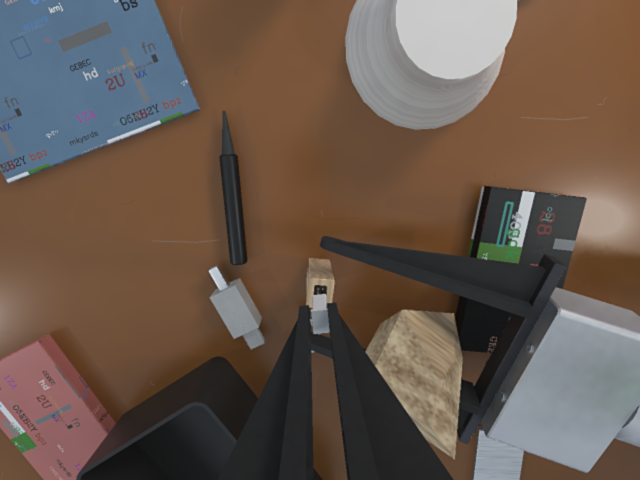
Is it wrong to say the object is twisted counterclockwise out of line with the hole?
No
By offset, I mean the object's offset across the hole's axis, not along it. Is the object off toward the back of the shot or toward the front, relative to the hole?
Toward the back
